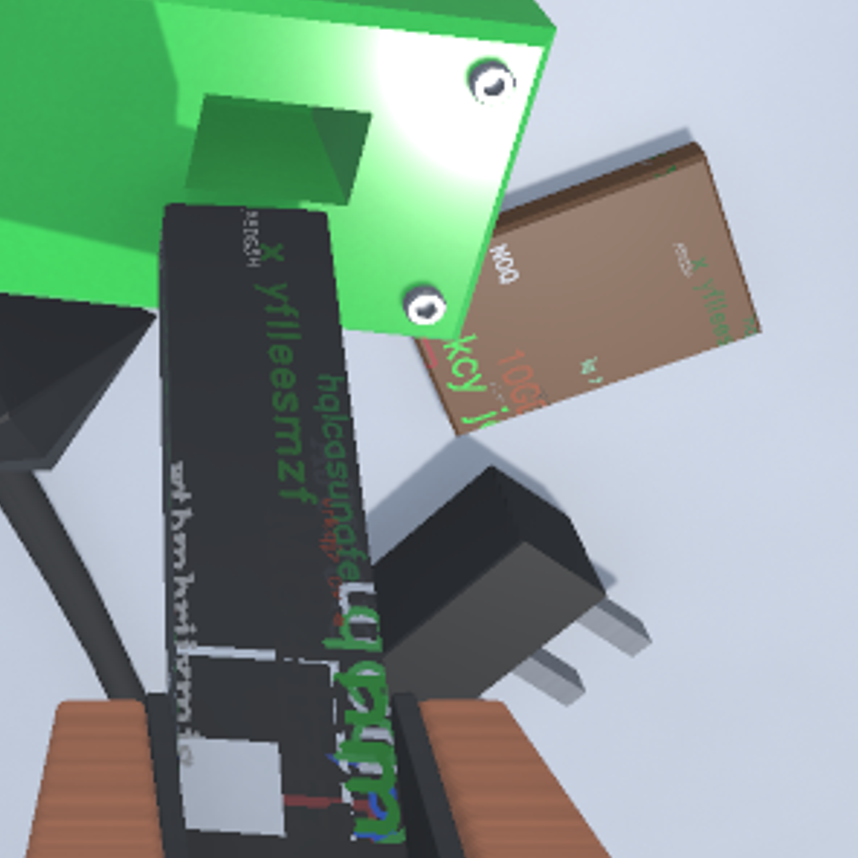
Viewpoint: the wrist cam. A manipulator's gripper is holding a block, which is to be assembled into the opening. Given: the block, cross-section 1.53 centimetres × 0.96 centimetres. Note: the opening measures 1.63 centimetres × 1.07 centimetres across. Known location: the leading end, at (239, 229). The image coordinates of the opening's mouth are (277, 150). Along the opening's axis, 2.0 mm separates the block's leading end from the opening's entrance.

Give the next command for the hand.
Tilt the block's tail end 10 deg to the right and 19 deg toward the viewer, pivoting on its leading end. Roll it 7 deg clockwise, as seen from its tail end. Move the block 0.006 m to the right and 0.006 m toward the viewer. Then slide it straight in.

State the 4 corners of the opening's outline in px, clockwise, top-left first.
(204, 93), (373, 112), (348, 206), (184, 188)

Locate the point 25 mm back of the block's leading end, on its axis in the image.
(257, 483)

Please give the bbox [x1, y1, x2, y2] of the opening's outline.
[184, 93, 373, 206]

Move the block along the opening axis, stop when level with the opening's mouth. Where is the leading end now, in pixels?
(236, 217)

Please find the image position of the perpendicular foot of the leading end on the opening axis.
(281, 162)

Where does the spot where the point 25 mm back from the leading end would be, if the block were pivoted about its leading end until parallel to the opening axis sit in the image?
(289, 413)
